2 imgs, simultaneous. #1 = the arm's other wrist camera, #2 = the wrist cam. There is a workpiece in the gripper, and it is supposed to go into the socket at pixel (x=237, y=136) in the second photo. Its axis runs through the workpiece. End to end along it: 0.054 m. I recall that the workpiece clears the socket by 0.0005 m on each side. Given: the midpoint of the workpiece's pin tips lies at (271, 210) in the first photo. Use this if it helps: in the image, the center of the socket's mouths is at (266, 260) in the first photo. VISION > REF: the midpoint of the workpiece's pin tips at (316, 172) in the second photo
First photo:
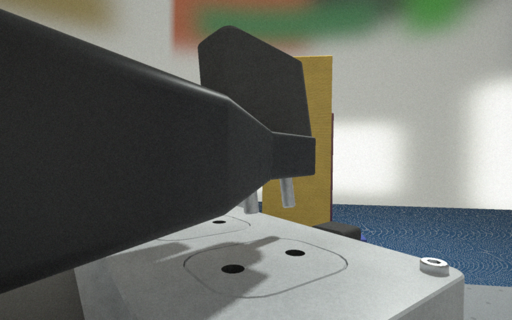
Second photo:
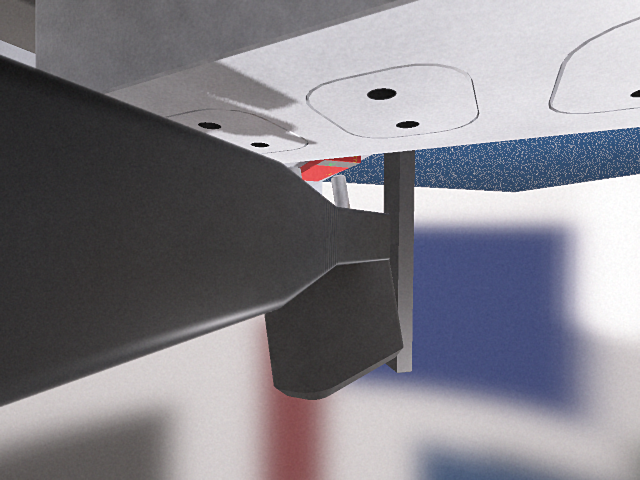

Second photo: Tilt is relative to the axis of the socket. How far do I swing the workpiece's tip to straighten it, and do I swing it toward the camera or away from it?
7°, toward the camera
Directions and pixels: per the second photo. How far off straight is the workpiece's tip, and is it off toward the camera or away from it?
7°, away from the camera
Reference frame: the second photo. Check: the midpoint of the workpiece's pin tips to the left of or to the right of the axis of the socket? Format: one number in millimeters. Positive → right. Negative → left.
21.0
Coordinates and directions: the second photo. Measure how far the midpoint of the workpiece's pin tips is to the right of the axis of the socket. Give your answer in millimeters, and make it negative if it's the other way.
21.0
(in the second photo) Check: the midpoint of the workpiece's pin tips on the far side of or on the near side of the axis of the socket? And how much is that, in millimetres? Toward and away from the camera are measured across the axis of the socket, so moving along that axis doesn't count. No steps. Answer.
2.7 mm to the far side
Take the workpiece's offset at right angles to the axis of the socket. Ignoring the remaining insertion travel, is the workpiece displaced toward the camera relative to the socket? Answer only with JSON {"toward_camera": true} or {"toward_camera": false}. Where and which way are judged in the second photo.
{"toward_camera": false}
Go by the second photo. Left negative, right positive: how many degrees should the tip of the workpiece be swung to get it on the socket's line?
8°
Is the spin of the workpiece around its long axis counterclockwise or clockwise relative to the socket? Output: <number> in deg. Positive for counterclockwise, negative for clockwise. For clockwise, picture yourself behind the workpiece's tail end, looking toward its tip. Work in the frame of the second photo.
13
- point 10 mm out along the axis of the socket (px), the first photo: (267, 219)
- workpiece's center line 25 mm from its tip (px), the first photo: (263, 133)
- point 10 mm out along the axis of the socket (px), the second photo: (236, 175)
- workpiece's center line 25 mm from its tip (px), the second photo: (330, 263)
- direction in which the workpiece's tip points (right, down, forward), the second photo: [-0.15, -0.99, 0.09]
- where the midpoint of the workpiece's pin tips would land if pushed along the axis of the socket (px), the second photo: (316, 142)
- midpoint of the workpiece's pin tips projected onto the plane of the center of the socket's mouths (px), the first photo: (271, 236)
